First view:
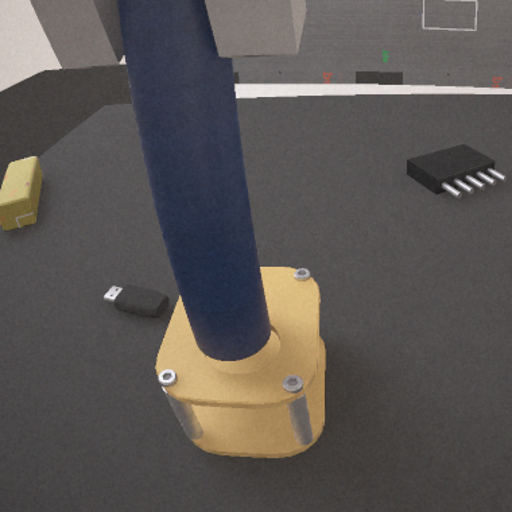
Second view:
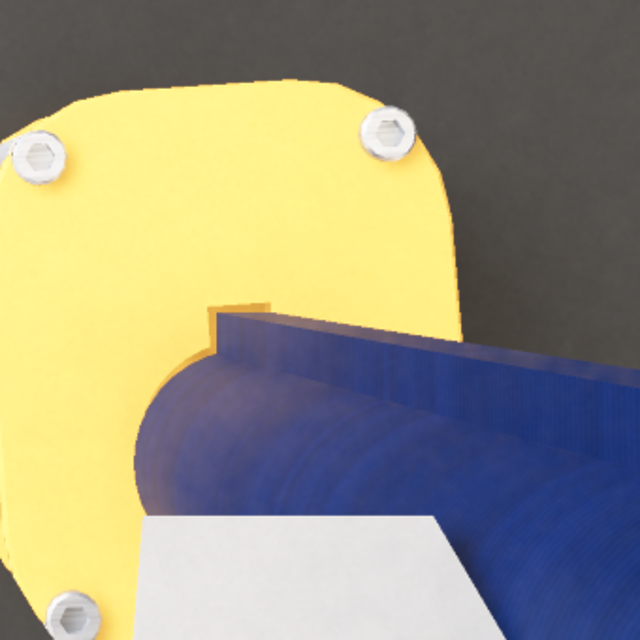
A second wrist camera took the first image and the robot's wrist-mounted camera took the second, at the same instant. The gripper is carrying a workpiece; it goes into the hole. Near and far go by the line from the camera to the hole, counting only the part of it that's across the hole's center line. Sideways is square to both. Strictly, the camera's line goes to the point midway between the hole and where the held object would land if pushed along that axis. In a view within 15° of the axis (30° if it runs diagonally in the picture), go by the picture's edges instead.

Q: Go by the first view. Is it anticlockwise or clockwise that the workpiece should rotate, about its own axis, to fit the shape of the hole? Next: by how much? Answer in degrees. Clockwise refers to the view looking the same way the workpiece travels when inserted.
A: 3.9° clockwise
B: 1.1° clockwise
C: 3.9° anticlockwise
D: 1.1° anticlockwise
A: C

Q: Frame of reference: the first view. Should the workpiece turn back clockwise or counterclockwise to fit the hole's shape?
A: counterclockwise

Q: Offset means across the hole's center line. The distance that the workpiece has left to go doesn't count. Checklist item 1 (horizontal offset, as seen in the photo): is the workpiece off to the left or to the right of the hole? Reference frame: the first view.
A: Left
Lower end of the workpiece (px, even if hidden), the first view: (233, 334)
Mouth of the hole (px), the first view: (242, 344)
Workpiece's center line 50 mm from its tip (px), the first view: (193, 156)
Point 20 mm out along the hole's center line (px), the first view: (227, 287)
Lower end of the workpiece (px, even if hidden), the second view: (244, 462)
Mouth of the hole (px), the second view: (250, 453)
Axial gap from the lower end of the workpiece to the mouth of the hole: 4 mm
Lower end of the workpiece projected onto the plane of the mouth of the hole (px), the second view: (234, 457)
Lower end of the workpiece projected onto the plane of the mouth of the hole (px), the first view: (236, 344)

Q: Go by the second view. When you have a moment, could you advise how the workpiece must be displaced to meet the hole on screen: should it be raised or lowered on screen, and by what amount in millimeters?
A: Raised, 1 mm
